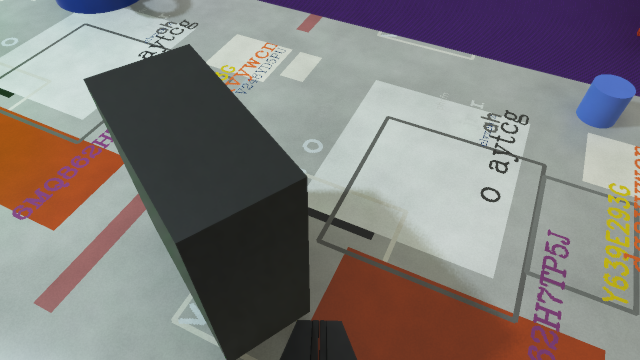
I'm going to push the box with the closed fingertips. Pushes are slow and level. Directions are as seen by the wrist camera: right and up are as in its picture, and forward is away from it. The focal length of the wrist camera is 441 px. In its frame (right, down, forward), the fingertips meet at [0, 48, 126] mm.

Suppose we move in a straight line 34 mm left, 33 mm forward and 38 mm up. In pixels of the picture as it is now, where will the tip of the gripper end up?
[224, 205]

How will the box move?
It slides along with almost no turn.

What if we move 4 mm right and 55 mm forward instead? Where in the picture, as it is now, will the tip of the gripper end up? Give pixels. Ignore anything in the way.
[329, 295]

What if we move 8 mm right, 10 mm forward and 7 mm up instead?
[345, 310]
